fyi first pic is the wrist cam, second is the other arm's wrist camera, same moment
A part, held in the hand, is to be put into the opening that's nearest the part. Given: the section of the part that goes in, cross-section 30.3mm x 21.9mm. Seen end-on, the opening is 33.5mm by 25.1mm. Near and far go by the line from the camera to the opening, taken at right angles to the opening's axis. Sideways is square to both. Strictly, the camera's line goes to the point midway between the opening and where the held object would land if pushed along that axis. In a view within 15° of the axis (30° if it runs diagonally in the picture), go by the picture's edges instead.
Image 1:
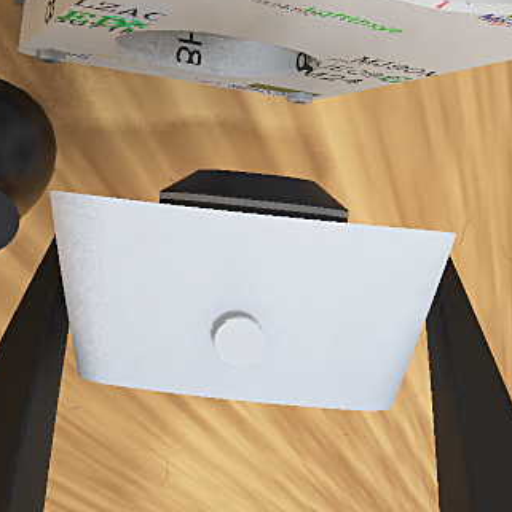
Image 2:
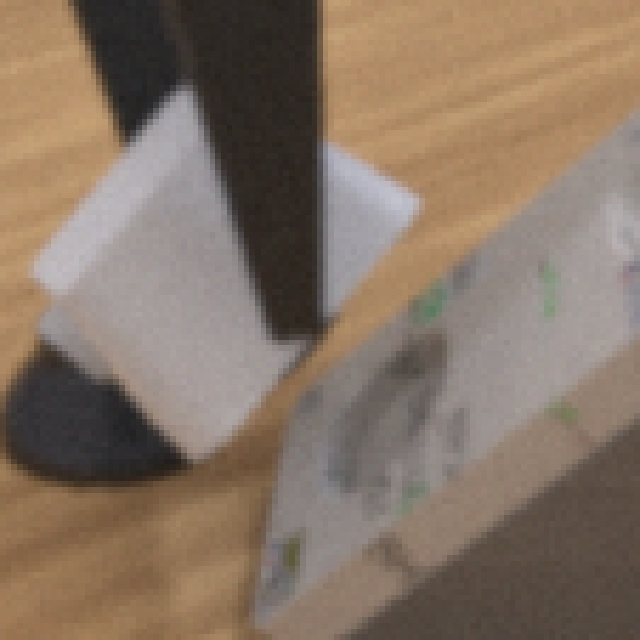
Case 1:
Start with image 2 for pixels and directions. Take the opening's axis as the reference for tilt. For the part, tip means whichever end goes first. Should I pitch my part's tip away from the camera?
Yes.
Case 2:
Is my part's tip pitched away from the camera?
No.
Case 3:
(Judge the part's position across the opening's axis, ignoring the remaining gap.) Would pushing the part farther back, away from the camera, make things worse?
No
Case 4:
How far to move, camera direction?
8.1 mm away from the camera.
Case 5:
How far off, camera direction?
8.1 mm too close to the camera.
